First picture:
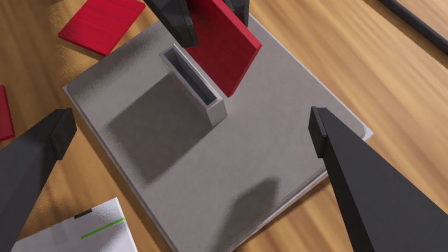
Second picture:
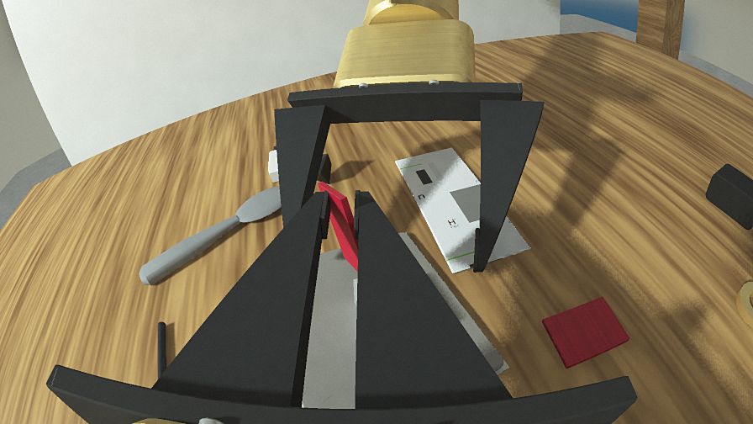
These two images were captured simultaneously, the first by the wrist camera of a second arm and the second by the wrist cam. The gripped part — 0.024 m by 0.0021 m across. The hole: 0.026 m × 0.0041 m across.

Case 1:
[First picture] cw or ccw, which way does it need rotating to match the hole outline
cw
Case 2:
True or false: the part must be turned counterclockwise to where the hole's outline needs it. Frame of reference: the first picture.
False
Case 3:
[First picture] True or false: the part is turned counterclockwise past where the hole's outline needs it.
True
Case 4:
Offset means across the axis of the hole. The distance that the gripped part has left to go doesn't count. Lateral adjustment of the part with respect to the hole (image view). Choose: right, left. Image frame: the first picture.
Left
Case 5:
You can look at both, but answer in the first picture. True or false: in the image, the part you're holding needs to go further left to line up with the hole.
True
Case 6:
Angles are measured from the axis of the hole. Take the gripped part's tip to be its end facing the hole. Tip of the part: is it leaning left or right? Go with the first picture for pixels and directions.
Left.
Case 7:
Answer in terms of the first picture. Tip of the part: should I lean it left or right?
Right.
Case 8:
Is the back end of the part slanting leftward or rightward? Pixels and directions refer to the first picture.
It slants rightward.
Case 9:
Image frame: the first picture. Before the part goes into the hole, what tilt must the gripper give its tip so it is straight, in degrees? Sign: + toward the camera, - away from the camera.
+12°
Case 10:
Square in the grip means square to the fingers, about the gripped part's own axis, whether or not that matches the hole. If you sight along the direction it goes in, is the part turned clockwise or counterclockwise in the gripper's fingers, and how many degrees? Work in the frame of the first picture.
Counterclockwise, 25 degrees
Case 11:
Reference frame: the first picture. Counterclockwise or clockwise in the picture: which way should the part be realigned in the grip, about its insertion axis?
clockwise
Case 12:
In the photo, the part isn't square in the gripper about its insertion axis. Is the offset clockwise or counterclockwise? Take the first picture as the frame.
Counterclockwise
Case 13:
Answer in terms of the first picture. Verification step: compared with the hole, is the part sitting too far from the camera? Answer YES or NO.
NO
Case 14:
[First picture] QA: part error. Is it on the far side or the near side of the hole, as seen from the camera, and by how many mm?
Near side, 6 mm
